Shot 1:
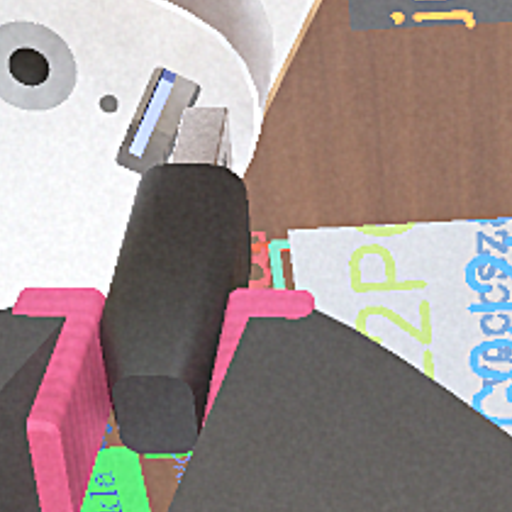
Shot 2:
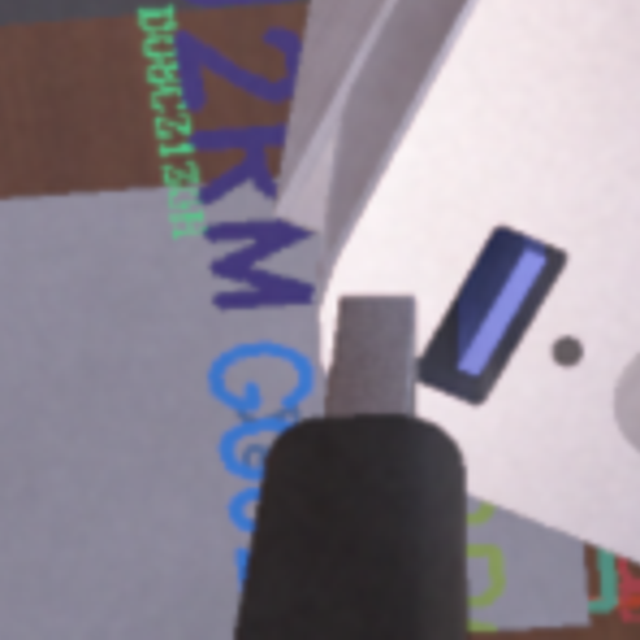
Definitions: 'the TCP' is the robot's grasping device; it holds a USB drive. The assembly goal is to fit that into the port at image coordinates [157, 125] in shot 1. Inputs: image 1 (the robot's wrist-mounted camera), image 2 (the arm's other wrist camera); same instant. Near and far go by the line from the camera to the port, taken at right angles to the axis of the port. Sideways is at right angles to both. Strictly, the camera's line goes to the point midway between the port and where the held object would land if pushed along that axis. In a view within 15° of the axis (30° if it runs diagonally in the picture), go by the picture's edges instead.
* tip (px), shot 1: (210, 156)
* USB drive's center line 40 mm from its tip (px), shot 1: (155, 416)
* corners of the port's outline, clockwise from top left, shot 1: (156, 64), (203, 86), (158, 182), (112, 162)
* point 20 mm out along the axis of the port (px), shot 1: (125, 213)
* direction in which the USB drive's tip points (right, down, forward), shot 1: [-0.01, -0.65, 0.76]
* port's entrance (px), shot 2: (488, 317)
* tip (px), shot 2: (379, 385)
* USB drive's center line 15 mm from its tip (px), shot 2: (363, 572)
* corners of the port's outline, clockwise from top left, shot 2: (496, 220), (573, 253), (481, 409), (406, 379)
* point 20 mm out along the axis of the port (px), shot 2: (491, 582)
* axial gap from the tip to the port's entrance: 6.5 mm
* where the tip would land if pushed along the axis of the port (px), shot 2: (384, 310)
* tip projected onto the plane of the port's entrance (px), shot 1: (217, 130)
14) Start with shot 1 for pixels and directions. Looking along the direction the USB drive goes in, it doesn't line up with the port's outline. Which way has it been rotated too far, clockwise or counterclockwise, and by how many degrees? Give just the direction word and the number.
counterclockwise 27
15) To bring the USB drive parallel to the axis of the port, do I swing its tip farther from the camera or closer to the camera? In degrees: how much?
farther, 6 deg
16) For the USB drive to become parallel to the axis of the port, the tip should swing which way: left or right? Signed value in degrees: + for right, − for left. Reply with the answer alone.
2
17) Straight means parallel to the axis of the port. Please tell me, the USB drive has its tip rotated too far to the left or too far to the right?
Too far to the left.
